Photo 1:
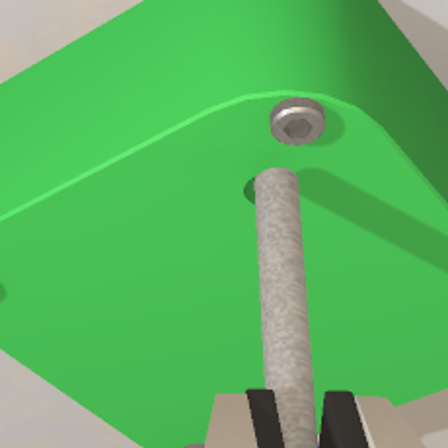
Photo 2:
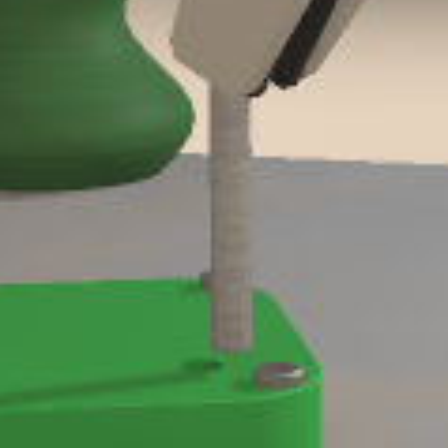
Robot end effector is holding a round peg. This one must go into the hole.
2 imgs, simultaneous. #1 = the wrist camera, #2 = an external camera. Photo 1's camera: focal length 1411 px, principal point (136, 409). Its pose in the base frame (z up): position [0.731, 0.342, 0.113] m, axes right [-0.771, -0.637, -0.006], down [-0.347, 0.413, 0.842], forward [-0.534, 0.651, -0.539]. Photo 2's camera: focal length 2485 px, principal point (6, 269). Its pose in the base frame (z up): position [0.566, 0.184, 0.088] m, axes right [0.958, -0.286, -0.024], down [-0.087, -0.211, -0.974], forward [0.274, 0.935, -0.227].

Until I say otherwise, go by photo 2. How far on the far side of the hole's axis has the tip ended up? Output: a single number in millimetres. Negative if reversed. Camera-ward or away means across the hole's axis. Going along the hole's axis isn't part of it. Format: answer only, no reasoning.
-2.1

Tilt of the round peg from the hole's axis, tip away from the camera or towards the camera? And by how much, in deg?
0°
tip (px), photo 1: (276, 180)
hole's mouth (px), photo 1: (269, 190)
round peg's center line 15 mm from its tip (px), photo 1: (284, 307)
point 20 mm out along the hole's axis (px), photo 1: (278, 357)
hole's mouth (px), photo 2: (199, 365)
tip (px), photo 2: (231, 349)
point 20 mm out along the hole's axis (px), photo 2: (197, 176)
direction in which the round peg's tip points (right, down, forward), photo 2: [0.02, 0.97, 0.23]
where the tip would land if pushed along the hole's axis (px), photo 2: (231, 371)
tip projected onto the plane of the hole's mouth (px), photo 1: (275, 162)
